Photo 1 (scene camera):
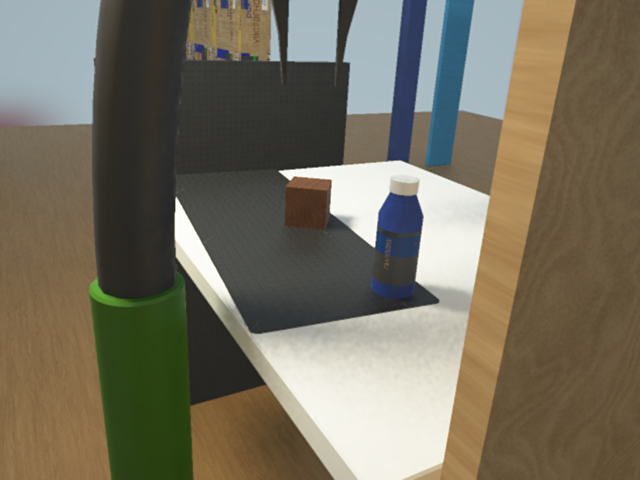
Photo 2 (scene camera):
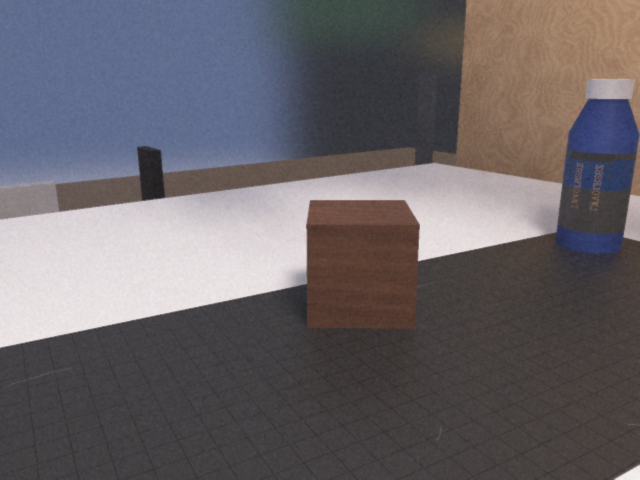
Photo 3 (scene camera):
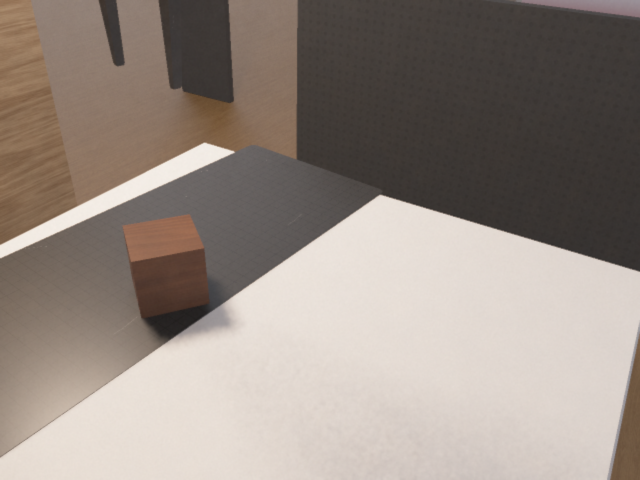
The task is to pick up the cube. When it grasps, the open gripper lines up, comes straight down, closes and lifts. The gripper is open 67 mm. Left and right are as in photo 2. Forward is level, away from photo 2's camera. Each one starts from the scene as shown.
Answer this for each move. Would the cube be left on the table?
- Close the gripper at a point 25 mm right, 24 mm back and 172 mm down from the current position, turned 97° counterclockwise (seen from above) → Yes
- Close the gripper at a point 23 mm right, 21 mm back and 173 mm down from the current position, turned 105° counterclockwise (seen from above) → Yes
